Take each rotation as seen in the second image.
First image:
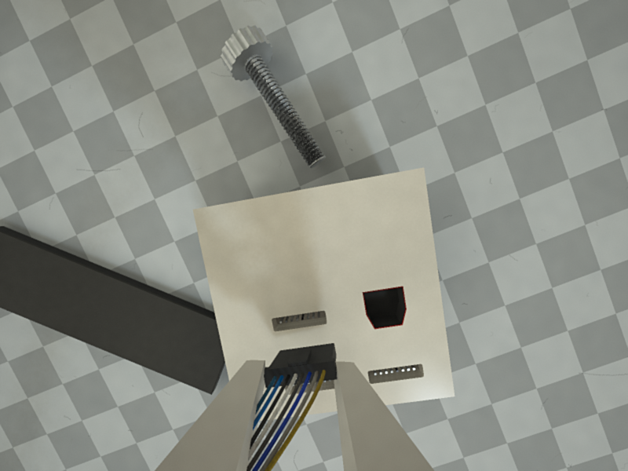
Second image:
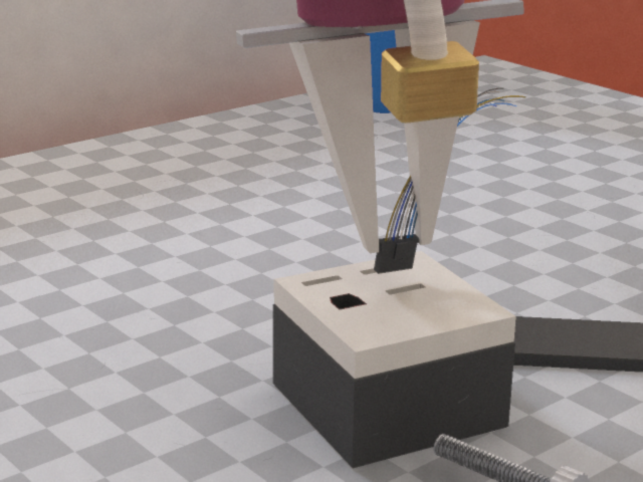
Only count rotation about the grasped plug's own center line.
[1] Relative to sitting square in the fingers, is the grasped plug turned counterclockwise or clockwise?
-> Counterclockwise

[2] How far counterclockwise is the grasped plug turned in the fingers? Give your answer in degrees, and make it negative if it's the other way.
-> 12
